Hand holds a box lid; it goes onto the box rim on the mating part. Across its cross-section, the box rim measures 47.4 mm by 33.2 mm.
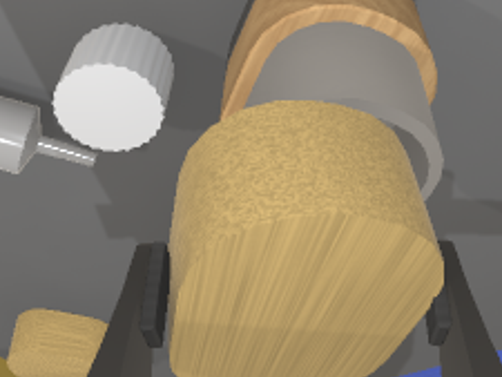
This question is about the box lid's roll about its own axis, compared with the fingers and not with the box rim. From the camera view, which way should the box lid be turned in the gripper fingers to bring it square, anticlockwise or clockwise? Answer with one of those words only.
anticlockwise

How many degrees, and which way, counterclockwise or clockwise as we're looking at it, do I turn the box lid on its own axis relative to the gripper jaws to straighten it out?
15 degrees counterclockwise

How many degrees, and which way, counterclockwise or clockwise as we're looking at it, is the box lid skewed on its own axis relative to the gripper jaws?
15 degrees clockwise

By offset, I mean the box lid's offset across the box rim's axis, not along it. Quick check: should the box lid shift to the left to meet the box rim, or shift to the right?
It should shift to the right.

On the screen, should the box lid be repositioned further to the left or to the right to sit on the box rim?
It should be repositioned further to the right.

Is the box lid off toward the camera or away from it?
toward

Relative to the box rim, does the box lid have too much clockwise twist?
No.

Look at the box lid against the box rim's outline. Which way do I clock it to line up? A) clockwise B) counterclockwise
A

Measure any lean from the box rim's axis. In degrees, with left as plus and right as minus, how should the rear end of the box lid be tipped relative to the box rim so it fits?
+6°
